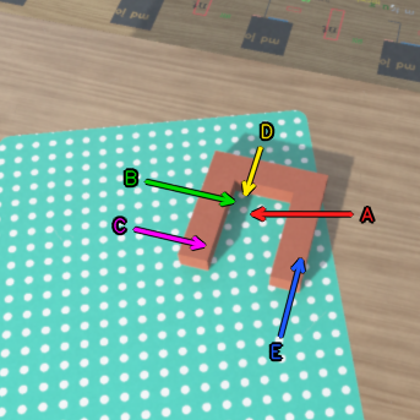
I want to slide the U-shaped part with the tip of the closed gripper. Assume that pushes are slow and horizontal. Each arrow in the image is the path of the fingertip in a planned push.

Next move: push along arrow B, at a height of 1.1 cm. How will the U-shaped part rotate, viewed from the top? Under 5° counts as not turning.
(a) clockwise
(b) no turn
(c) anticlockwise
b
